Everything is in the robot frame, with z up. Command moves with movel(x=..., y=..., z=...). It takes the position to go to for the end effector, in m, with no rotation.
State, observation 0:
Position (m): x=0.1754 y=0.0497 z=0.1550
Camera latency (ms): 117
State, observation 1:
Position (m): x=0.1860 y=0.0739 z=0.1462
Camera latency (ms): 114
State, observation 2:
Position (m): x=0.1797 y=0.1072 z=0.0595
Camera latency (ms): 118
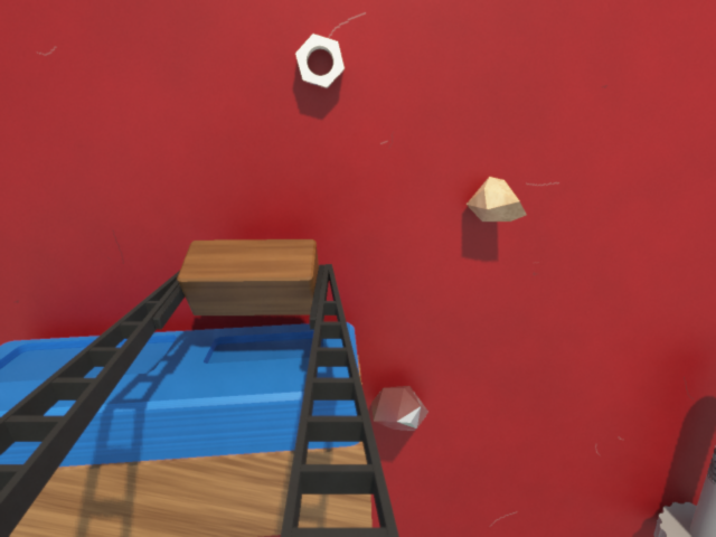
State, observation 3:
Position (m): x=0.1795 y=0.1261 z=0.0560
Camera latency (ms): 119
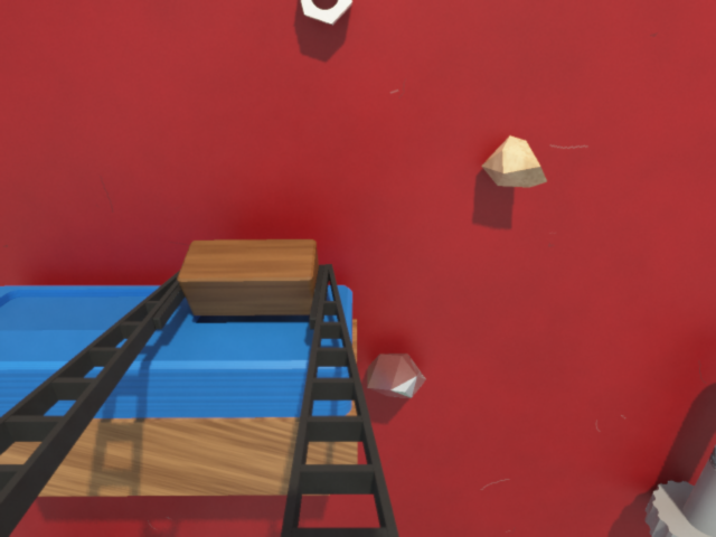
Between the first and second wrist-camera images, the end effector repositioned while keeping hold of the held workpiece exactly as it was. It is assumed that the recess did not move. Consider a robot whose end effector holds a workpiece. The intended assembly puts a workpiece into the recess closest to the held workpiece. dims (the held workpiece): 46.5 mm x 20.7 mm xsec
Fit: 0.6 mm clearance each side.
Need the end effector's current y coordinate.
0.1261 m
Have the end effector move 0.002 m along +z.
movel(x=0.1795, y=0.1261, z=0.0580)
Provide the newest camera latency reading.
119 ms
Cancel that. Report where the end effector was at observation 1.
x=0.1860 y=0.0739 z=0.1462
